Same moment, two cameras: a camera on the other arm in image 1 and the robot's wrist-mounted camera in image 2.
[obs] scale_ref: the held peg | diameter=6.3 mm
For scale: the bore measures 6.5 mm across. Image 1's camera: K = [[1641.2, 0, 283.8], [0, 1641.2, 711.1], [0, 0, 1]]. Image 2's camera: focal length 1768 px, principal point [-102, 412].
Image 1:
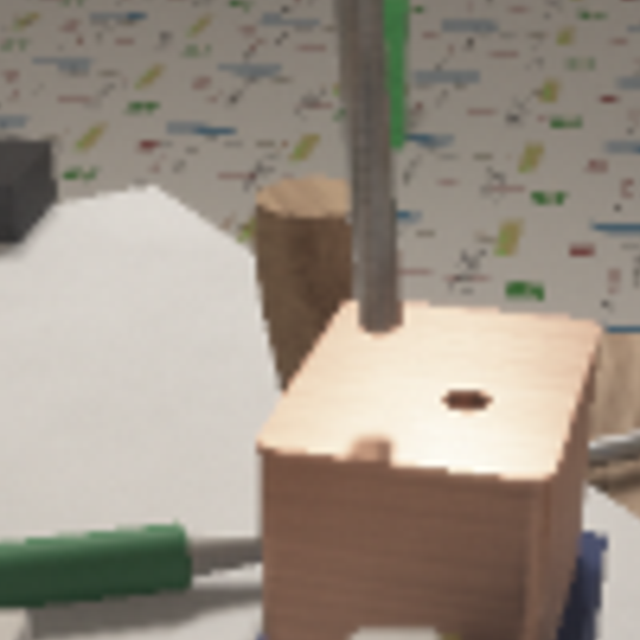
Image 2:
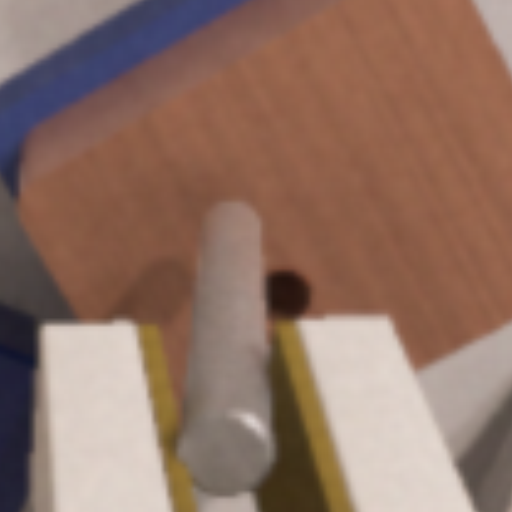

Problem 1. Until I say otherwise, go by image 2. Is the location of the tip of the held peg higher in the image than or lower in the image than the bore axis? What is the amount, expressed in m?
0.0101 m higher
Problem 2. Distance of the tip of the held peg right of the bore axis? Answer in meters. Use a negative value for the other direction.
-0.0075
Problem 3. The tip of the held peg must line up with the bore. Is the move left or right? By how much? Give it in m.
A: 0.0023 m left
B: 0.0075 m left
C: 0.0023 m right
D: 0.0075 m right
D
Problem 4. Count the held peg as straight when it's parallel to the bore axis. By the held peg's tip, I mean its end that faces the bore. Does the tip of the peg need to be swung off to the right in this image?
No.
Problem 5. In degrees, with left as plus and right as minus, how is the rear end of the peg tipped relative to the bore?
+6°
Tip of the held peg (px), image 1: [380, 326]
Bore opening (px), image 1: [466, 400]
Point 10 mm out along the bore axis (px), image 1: [469, 334]
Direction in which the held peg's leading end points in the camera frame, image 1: [0.10, 0.76, 0.64]
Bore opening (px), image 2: [282, 298]
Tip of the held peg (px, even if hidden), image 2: [230, 229]
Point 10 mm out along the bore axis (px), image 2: [294, 321]
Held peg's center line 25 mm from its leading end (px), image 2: [229, 282]
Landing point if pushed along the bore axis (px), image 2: [221, 209]
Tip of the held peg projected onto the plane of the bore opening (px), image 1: [380, 394]
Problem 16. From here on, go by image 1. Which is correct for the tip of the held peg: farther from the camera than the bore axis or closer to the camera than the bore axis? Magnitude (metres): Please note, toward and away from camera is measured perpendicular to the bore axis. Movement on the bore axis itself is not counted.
0.0015 m farther
